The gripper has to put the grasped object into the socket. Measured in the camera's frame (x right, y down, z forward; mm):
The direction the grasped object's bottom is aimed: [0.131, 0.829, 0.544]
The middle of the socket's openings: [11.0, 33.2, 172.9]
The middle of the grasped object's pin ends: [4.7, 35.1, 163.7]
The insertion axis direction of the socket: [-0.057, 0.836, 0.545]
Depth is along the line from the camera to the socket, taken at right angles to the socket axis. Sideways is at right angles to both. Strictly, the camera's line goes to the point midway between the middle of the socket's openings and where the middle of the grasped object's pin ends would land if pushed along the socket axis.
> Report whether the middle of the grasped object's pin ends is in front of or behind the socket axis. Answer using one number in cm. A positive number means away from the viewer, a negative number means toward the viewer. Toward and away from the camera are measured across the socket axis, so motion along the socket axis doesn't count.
-0.94
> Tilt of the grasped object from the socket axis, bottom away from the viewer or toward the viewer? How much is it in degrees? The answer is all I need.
2° away
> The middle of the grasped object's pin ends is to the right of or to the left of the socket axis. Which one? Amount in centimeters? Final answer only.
0.54 cm left
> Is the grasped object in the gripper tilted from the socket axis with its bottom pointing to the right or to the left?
right
